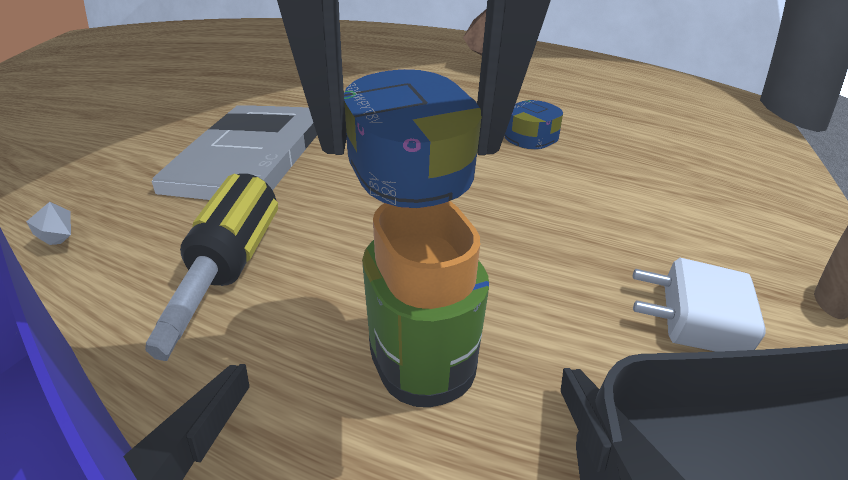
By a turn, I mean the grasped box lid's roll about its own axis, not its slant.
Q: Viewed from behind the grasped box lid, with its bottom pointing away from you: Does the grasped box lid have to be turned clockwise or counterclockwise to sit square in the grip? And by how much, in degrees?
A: clockwise, 21°
